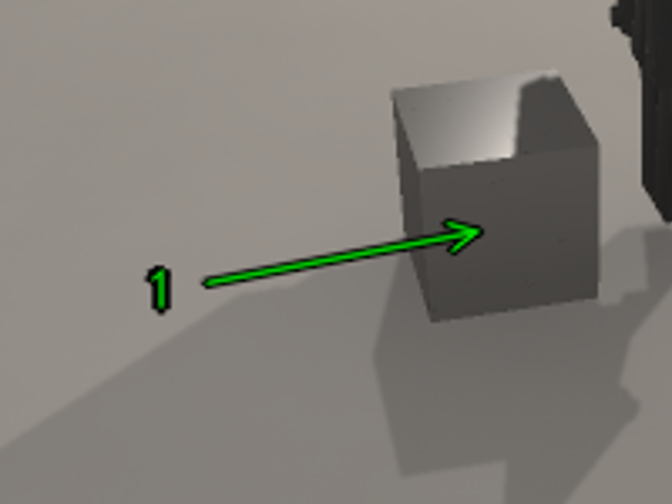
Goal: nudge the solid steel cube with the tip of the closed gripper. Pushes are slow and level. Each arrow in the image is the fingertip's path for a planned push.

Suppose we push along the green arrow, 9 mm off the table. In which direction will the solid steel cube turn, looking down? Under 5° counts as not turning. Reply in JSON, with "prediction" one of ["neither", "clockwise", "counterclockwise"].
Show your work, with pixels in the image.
The push goes from (207, 283) to (476, 232).
In the image, it goes mostly right.
The center of mass is at (494, 193). Projected to the push's height, it's at (496, 229).
The push's line passes through the center of mass.
Pushing right, through the center of mass, slides it with almost no turn.
Answer: {"prediction": "neither"}
